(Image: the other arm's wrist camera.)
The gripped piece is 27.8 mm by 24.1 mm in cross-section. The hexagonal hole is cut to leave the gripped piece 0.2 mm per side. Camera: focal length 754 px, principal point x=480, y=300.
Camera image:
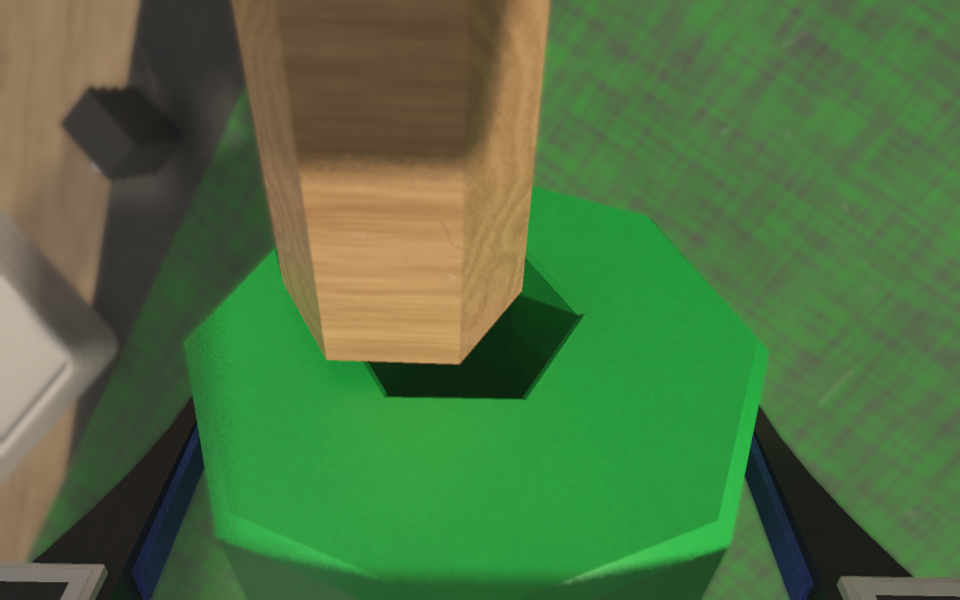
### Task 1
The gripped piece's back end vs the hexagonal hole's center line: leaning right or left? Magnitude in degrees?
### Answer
right, 1 degree
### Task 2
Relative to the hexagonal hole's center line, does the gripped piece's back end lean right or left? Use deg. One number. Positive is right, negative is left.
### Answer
1
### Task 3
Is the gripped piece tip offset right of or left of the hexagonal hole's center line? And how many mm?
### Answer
left, 6.4 mm
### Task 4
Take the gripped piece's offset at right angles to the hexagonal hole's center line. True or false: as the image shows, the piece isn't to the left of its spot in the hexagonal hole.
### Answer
False
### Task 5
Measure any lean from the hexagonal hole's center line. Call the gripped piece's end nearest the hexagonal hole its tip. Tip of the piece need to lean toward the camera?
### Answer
No
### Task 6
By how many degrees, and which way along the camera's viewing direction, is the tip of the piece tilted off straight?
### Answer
3° toward the camera
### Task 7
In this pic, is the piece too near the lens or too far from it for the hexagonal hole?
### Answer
Too far
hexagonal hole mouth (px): x=458, y=310
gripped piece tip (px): x=402, y=286
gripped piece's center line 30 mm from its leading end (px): x=391, y=35
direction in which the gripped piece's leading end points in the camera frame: [-0.04, 0.74, 0.67]
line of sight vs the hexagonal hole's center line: 44 degrees
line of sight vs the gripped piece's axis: 49 degrees
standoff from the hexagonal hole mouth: 1.9 mm
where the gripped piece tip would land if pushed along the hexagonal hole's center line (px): x=403, y=298
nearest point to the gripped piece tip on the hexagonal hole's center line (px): x=458, y=298
